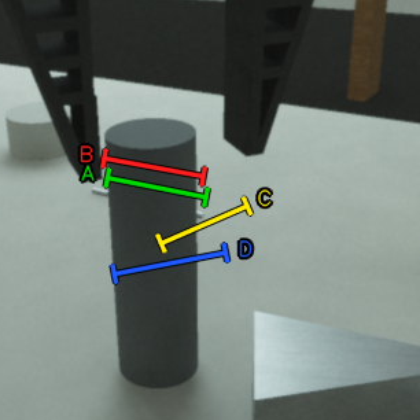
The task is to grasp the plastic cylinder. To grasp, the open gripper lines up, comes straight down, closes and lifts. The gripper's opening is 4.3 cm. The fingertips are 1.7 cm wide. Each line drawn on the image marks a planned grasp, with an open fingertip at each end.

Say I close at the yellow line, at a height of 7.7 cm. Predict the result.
The fingers miss it, and close on air.
